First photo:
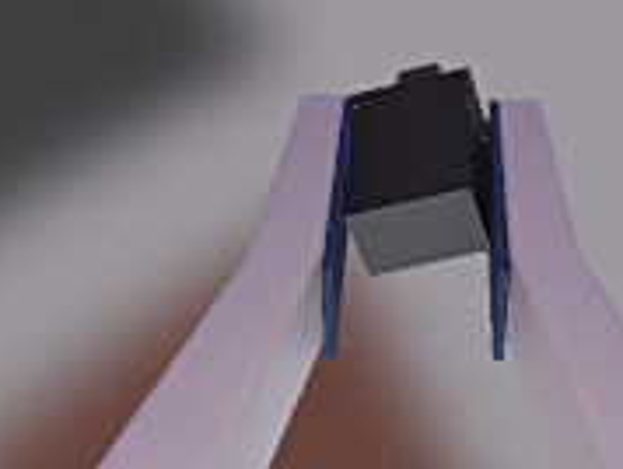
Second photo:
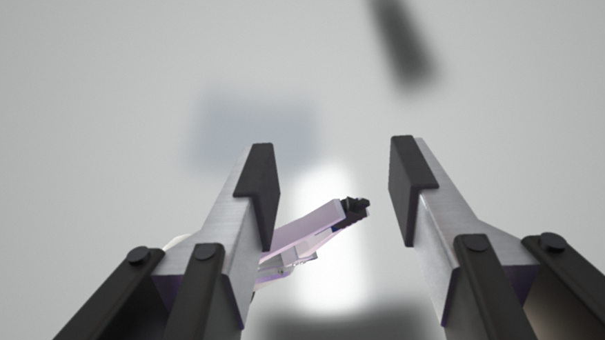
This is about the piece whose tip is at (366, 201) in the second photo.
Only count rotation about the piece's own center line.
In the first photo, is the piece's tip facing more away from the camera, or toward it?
Away
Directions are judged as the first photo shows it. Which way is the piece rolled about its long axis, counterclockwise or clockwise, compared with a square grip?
Counterclockwise
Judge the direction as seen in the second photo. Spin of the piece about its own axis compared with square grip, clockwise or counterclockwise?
Clockwise
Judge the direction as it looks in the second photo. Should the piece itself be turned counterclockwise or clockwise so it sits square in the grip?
Counterclockwise
